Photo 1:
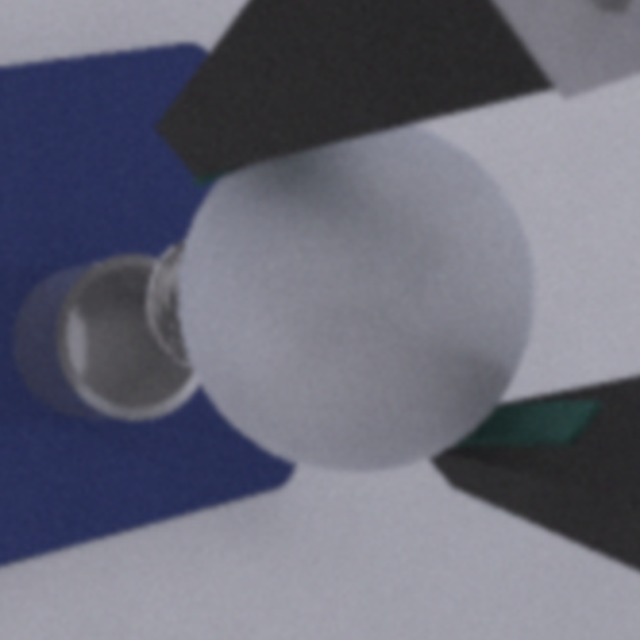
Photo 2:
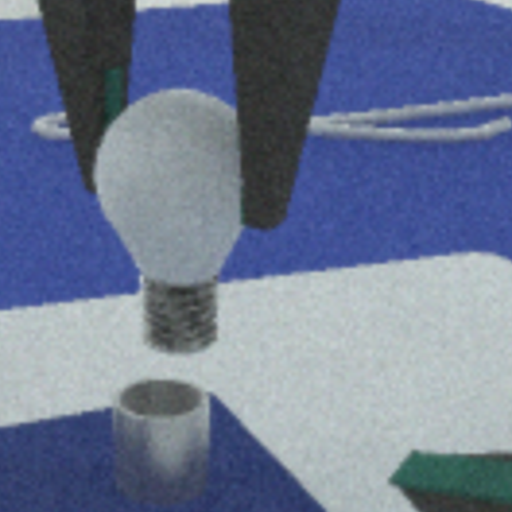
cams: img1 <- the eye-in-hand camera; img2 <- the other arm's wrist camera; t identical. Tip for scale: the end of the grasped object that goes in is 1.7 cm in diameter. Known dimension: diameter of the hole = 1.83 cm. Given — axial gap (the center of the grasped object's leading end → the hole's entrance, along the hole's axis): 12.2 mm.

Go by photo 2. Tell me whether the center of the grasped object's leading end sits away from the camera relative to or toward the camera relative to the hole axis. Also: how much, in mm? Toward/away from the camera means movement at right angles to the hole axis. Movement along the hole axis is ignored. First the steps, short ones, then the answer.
Photo 2: leading end at [179, 338], hole at [160, 398]
Photo 1: leading end at [208, 302], hole at [136, 337]
Let g be the gap along the axis, d the offset away from photo 2's camera, and s the offset to the right in photo 2
s ≈ 4.2 mm
In photo 2 it looks 12.9 mm out along the axis: 0.89 g + 0.45 d = 12.9
In photo 1 it looks -3.3 mm across the axis (down is positive): -0.96 d + 0.27 s = -3.3
Solving: g = 12.2 mm, d = 4.6 mm
=> 4.6 mm away
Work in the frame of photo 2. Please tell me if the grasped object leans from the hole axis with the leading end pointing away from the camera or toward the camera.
away
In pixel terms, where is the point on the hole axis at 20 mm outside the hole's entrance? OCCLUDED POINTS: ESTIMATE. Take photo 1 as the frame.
[196, 331]
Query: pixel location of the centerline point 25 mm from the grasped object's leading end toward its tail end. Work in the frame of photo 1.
[298, 298]
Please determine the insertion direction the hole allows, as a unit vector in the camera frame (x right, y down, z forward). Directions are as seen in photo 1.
[-0.43, -0.03, 0.90]
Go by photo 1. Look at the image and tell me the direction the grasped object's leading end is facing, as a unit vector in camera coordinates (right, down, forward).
[-0.42, -0.08, 0.91]
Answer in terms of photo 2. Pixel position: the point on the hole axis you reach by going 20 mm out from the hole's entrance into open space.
[160, 313]
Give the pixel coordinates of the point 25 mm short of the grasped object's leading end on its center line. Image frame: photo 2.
[179, 231]
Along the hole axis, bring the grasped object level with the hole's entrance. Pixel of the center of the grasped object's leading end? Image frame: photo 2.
[179, 388]
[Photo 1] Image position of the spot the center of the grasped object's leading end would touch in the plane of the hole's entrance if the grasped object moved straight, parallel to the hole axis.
[171, 308]
